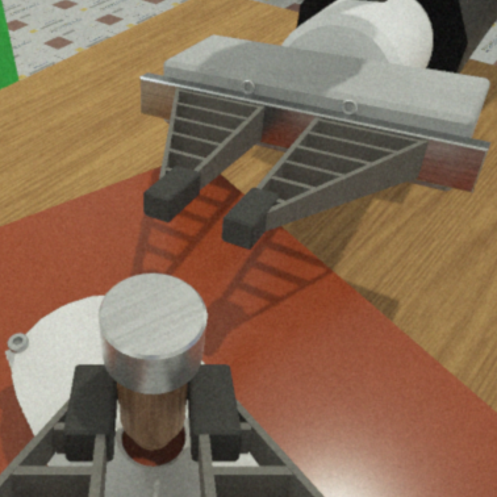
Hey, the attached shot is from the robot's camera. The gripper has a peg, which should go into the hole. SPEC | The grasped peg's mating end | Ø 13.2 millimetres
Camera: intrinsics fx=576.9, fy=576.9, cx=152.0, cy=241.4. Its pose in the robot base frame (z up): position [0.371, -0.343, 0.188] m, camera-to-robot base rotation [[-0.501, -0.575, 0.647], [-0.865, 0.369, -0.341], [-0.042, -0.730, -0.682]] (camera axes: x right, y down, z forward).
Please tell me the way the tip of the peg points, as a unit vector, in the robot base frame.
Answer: [0.05, 0.02, -1.00]
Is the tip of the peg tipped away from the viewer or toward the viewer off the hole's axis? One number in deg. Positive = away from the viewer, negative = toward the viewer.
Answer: 2
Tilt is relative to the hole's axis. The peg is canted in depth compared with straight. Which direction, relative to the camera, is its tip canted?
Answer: Away from the camera
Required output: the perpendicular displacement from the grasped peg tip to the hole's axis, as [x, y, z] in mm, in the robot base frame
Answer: [0.0, -0.2, 0.0]
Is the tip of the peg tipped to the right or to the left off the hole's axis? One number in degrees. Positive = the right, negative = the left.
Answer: -2
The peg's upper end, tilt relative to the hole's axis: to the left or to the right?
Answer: Right
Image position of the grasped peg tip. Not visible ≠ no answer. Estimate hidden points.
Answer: (152, 432)
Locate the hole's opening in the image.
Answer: (153, 432)
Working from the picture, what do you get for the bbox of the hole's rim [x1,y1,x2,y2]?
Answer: [120, 403, 186, 463]
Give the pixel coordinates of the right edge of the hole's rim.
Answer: (186, 429)
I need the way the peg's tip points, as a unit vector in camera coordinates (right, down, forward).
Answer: [0.00, 0.71, 0.70]
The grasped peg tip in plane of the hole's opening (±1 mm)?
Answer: Yes
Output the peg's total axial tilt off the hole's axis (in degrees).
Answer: 3°
